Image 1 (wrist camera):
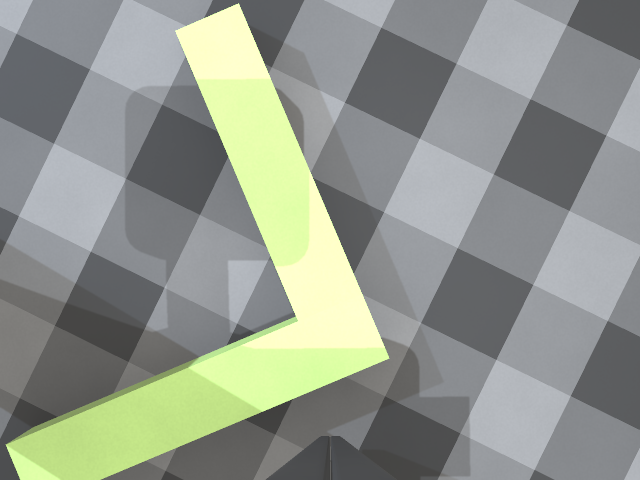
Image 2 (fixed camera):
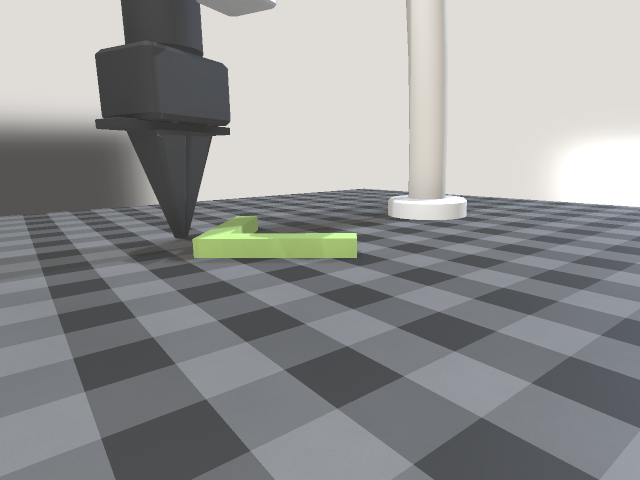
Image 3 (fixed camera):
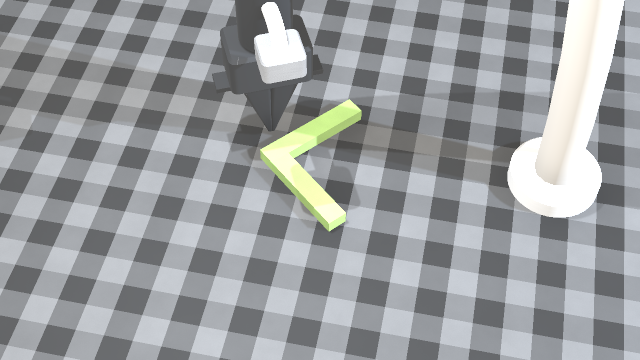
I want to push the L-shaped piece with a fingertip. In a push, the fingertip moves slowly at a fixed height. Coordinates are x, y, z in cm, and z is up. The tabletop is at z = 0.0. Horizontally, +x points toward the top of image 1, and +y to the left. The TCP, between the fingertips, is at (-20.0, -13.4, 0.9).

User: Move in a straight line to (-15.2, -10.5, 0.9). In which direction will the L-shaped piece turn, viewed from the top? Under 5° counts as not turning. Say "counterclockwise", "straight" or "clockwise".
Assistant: straight

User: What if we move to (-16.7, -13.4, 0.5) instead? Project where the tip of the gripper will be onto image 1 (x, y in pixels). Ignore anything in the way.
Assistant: (330, 337)
